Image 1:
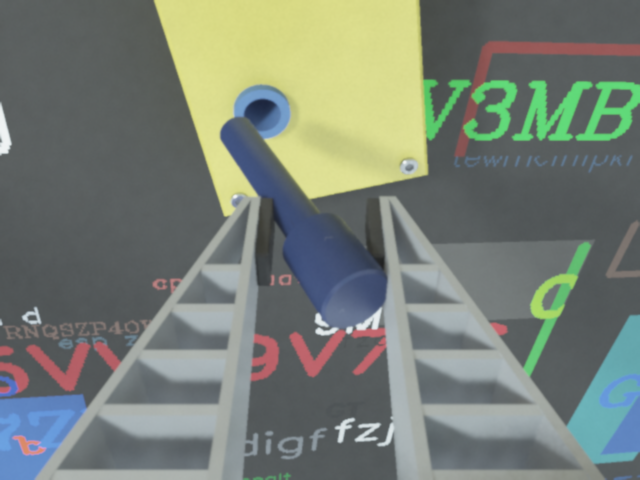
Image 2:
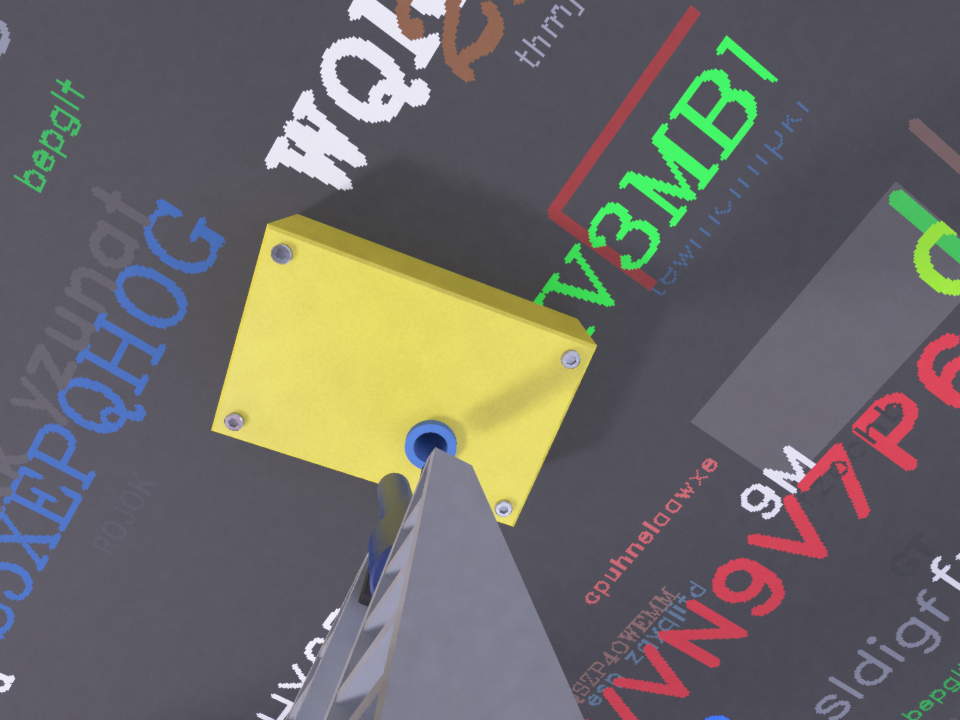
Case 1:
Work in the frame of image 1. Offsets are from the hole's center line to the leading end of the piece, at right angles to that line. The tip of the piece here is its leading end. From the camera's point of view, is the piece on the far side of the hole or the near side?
The near side
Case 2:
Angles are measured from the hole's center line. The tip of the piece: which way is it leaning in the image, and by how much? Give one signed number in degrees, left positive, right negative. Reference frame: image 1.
18°
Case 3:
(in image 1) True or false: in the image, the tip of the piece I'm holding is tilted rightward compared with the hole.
False
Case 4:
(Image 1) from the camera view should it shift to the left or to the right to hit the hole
to the right
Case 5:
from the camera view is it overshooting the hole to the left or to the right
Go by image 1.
to the left
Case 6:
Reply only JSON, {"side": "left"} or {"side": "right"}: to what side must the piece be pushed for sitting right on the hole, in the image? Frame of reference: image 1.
{"side": "right"}
